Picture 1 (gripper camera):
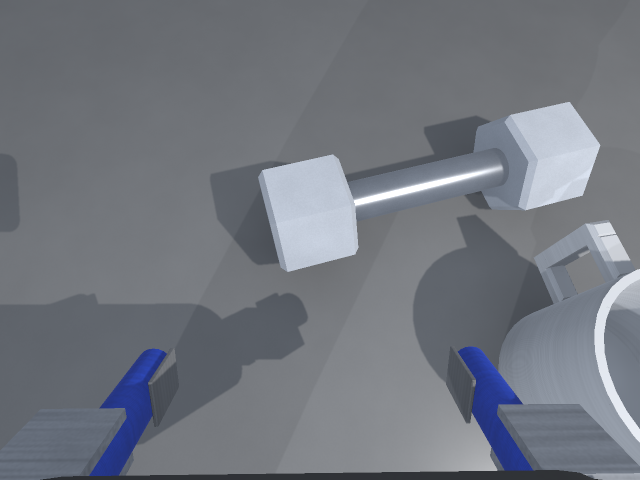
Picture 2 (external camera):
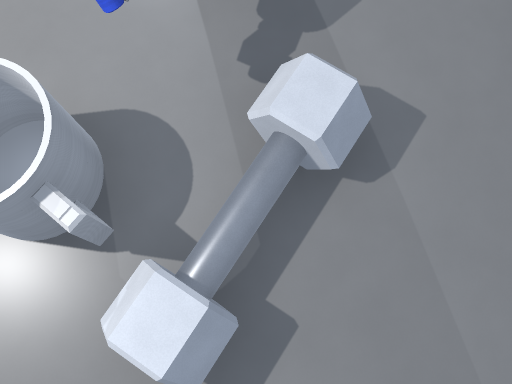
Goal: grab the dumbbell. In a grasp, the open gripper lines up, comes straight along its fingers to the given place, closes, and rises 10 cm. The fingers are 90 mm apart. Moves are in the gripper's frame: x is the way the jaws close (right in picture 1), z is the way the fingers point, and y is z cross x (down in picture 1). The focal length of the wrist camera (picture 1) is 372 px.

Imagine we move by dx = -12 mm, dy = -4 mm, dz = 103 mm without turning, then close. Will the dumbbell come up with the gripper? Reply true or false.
false

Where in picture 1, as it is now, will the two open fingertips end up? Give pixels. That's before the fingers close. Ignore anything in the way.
(216, 255) and (367, 255)

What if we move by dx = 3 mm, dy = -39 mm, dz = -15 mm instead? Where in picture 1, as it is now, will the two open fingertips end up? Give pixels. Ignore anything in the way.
(154, 273) and (495, 272)

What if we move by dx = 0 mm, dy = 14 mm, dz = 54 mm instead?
(219, 325) and (406, 324)

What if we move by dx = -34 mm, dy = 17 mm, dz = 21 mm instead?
(113, 372) and (341, 370)

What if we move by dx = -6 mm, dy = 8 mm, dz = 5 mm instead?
(167, 376) and (423, 374)

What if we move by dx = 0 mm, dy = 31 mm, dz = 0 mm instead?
(186, 442) and (439, 440)

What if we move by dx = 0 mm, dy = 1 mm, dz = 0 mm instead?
(177, 369) and (447, 366)
